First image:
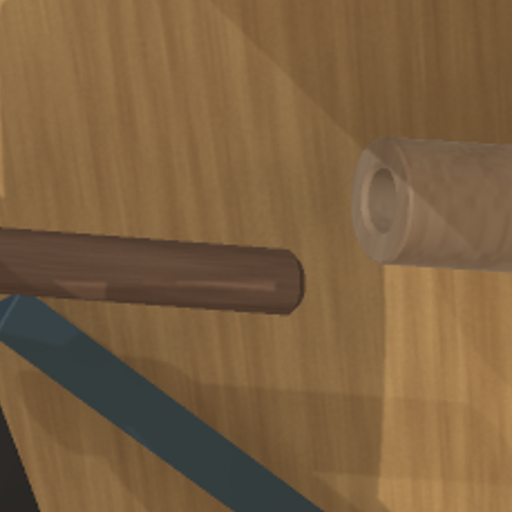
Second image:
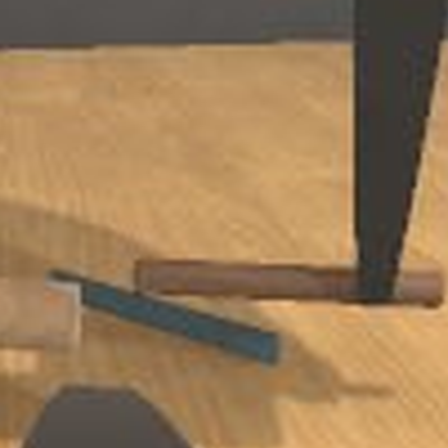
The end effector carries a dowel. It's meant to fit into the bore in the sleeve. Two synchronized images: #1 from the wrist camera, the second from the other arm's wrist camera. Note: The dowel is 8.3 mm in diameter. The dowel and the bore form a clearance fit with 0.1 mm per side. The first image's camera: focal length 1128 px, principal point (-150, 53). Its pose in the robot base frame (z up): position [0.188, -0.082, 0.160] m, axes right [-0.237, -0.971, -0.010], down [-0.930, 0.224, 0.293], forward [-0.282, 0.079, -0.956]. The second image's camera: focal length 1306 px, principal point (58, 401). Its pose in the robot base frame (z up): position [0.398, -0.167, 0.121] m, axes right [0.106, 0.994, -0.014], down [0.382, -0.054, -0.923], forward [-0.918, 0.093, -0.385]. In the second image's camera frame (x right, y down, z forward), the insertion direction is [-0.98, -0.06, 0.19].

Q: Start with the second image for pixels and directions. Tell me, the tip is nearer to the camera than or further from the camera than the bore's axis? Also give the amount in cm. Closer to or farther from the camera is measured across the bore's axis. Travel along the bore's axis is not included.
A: further, 0.55 cm
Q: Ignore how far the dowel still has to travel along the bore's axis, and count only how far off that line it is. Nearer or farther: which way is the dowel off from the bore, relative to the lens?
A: Farther
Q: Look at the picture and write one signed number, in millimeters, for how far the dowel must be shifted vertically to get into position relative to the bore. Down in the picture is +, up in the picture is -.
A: +10.6 mm
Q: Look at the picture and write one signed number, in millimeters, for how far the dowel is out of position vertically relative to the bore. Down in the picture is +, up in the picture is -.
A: -10.6 mm
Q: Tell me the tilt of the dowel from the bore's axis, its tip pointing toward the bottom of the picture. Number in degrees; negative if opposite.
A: 0
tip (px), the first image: (295, 282)
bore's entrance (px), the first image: (378, 200)
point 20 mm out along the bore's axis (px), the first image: (228, 190)
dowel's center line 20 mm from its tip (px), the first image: (140, 270)
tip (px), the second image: (134, 275)
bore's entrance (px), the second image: (75, 318)
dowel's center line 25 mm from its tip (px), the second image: (241, 280)
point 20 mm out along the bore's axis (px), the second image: (160, 322)
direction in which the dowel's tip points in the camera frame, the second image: [-0.98, -0.07, 0.20]
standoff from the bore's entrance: 1.26 cm
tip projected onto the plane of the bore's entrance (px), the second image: (81, 273)
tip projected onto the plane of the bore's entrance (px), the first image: (393, 288)
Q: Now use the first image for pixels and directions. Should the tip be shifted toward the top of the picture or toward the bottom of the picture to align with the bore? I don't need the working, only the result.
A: up
